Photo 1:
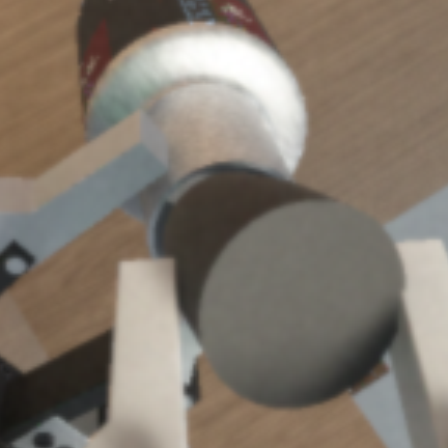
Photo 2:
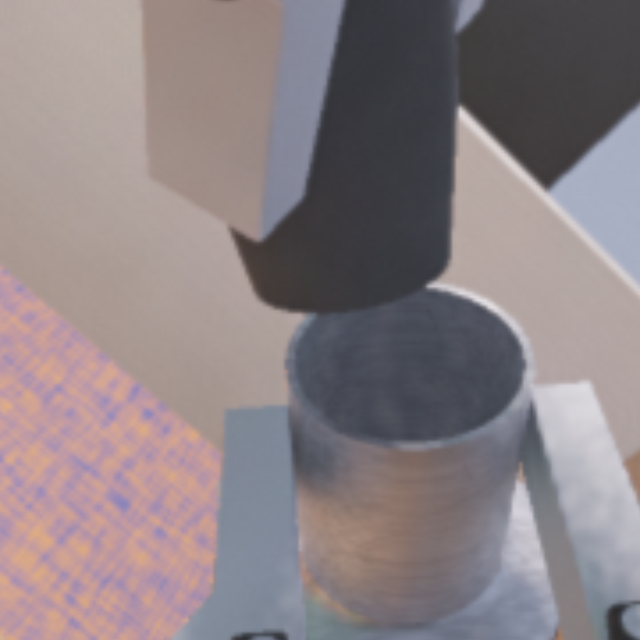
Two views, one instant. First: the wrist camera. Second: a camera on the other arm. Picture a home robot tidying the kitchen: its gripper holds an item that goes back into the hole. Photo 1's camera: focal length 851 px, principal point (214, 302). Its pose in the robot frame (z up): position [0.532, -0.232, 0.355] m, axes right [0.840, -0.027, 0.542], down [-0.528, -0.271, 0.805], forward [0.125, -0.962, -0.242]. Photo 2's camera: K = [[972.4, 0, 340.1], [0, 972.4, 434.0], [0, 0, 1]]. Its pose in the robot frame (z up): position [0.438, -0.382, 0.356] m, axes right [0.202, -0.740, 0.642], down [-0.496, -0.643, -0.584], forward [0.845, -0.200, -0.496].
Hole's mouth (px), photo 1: (229, 234)
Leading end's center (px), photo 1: (228, 238)
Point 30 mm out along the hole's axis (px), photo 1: (255, 314)
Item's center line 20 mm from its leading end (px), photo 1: (261, 268)
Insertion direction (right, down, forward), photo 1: [-0.16, -0.59, 0.80]
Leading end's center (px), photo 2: (351, 269)
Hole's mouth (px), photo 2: (409, 357)
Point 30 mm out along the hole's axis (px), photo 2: (416, 177)
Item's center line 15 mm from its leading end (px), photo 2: (333, 162)
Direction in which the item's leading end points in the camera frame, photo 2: [0.16, 0.84, 0.52]
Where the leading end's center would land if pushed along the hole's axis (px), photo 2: (352, 348)
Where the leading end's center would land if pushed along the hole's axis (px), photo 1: (217, 203)

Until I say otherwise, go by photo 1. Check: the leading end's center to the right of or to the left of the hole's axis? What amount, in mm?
0.4 mm left

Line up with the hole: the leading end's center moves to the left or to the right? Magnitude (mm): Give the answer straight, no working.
0.4 mm right

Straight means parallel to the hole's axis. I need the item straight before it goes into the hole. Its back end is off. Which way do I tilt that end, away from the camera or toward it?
Away from the camera.

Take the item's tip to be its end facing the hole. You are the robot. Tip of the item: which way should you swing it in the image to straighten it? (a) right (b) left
a

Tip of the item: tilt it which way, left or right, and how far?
12° to the right

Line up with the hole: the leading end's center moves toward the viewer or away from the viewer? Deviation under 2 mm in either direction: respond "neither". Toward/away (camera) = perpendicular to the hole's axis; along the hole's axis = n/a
Away

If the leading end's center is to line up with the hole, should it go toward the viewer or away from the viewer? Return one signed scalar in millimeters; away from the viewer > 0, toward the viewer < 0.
8.5

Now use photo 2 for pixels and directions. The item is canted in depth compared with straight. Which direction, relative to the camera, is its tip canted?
Toward the camera
